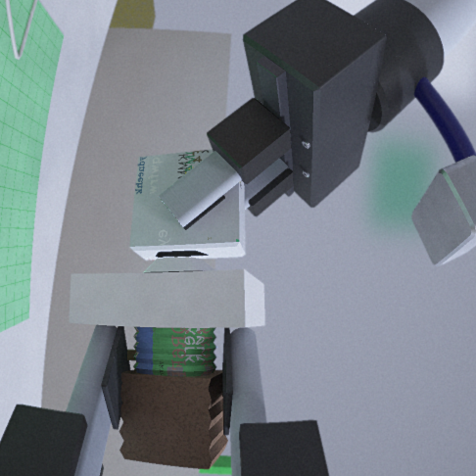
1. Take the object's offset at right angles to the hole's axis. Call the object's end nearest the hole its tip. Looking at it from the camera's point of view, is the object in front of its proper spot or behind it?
front

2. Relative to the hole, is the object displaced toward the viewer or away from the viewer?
Toward the viewer

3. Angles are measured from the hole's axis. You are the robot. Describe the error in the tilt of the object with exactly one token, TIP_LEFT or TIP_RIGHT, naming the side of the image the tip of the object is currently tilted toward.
TIP_LEFT

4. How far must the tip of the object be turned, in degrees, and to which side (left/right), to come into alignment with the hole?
2 degrees, right

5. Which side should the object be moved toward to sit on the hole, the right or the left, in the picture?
right

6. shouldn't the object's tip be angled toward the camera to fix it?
no

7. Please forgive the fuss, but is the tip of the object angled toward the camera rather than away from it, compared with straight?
Yes
